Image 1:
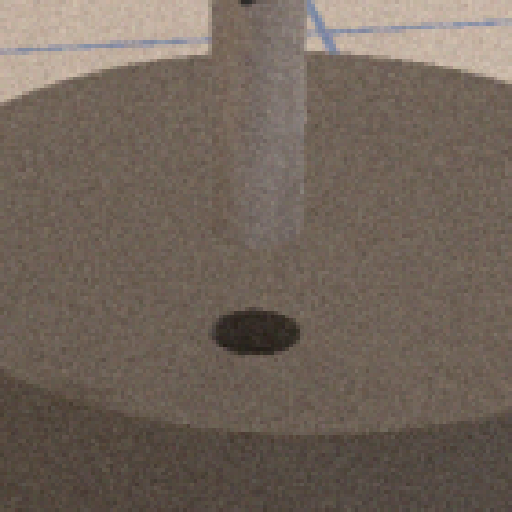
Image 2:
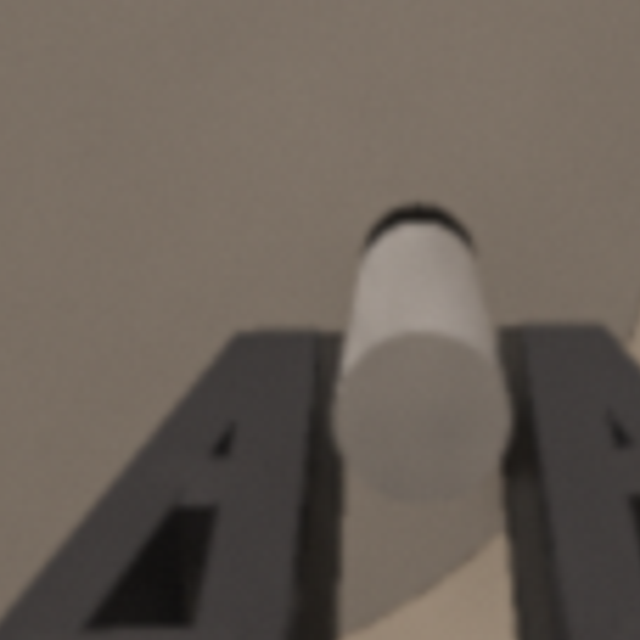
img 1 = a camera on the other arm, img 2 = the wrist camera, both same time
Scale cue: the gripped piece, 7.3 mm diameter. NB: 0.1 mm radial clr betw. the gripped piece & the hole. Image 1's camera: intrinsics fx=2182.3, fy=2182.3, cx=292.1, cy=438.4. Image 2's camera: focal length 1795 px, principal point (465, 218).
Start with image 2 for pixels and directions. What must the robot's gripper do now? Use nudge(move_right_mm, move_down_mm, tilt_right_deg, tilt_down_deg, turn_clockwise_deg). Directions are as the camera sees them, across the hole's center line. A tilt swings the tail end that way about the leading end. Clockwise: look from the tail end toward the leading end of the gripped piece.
nudge(0.0, 0.0, 0, 0, 0)
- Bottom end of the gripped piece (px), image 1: (256, 226)
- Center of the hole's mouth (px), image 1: (255, 332)
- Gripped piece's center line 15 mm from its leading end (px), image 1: (258, 52)
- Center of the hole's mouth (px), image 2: (418, 259)
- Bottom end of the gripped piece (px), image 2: (419, 282)
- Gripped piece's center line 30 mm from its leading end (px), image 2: (421, 384)
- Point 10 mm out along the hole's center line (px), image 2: (419, 282)
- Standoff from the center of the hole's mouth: 9.9 mm
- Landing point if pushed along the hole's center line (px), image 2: (418, 259)
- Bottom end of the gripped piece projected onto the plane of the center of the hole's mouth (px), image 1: (255, 332)
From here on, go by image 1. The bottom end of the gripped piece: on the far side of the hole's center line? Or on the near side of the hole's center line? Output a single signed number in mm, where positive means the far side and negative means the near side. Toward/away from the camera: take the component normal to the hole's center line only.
0.0
